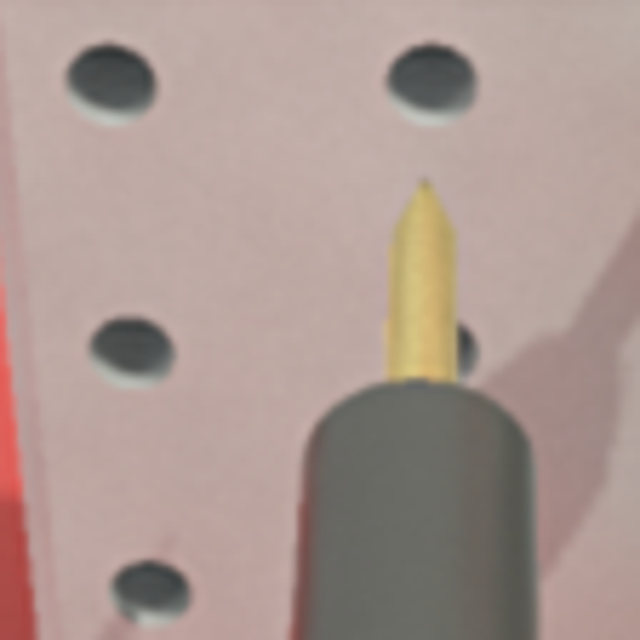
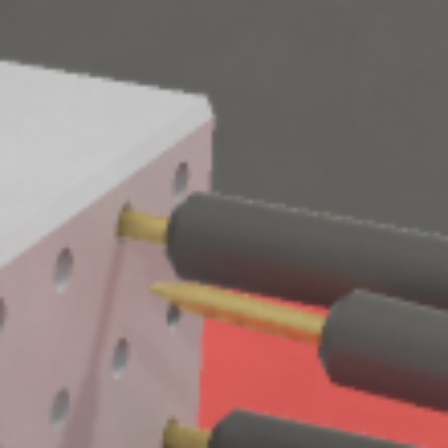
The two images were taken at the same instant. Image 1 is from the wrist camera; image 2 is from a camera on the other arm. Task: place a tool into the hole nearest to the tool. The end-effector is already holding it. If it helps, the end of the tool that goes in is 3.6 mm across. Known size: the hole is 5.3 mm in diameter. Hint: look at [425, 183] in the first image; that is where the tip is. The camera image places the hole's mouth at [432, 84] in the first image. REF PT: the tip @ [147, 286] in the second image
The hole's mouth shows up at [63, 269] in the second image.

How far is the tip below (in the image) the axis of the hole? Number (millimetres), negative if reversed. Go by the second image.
0.1
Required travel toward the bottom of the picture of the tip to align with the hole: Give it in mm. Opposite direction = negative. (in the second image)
-0.1
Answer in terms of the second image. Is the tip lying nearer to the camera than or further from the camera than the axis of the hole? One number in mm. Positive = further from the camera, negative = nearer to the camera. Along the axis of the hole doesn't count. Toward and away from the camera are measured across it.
-0.2
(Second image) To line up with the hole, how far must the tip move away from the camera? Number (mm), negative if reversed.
0.2
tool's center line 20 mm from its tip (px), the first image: [420, 410]
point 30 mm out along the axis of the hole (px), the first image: [422, 379]
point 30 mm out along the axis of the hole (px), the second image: [299, 315]
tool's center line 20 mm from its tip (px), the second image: [306, 327]
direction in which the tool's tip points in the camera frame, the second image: [-0.93, -0.26, 0.25]
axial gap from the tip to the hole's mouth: 11.0 mm
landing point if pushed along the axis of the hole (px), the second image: [62, 269]
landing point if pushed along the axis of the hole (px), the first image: [428, 84]
